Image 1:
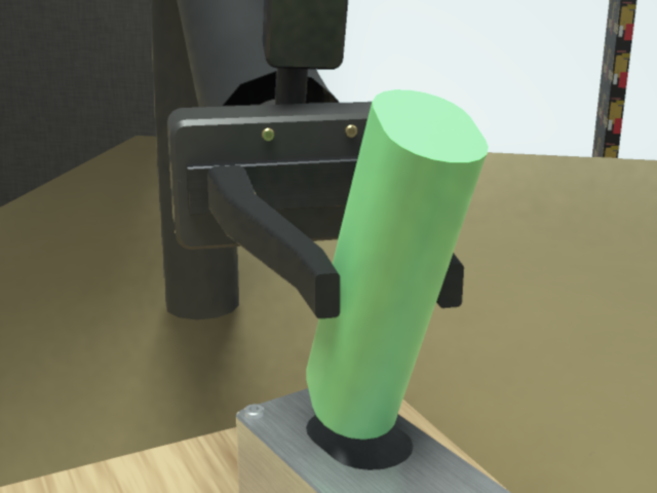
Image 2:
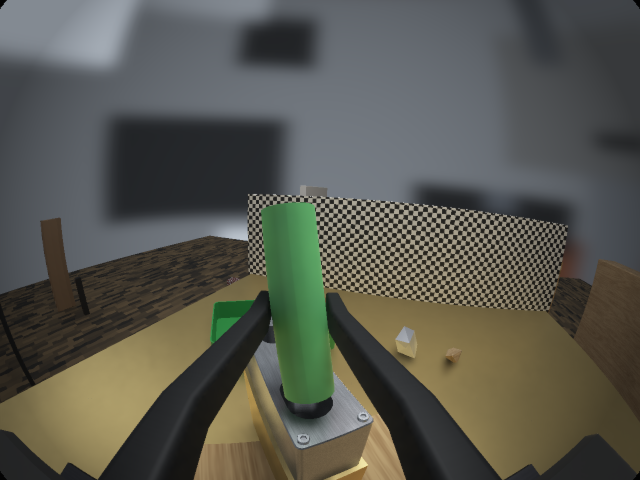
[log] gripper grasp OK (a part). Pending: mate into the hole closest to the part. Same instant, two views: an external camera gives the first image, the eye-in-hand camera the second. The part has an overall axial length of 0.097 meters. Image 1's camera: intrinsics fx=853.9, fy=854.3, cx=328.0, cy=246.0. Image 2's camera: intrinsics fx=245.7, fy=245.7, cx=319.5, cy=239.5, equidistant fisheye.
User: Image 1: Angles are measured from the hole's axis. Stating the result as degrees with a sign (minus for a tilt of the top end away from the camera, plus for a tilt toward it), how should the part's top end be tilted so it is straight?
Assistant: -14.6°

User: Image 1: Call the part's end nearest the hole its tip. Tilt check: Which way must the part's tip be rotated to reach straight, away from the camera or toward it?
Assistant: The tip must be rotated 14.6° toward the camera.

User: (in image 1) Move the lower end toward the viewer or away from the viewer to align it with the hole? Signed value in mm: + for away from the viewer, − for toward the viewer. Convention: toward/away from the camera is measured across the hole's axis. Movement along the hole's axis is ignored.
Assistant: -4.2

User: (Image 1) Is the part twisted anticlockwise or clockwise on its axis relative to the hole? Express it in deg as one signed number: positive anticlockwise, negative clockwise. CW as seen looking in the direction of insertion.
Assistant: -21.7

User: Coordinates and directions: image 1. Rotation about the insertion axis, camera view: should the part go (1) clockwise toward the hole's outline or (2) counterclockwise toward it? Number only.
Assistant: 2

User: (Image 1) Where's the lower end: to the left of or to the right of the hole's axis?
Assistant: Left

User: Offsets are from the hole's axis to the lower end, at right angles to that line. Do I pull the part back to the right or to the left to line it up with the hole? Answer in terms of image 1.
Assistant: right

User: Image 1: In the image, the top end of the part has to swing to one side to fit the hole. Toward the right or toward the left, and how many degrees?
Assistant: Toward the left, 11.5°

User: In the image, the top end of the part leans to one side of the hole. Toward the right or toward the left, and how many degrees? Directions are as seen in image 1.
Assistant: Toward the right, 11.5°
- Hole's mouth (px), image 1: (358, 436)
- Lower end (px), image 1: (350, 392)
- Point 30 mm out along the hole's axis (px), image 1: (360, 352)
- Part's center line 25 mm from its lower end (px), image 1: (367, 334)
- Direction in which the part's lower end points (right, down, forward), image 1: [-0.19, 0.81, 0.56]
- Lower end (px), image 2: (309, 386)
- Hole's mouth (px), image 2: (305, 395)
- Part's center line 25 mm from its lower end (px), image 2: (303, 346)
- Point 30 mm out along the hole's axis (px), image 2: (306, 359)
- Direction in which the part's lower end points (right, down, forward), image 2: [0.11, 0.99, -0.08]
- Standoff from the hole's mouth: 13.4 mm
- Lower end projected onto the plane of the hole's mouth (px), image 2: (308, 400)
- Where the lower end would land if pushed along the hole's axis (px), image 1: (350, 429)
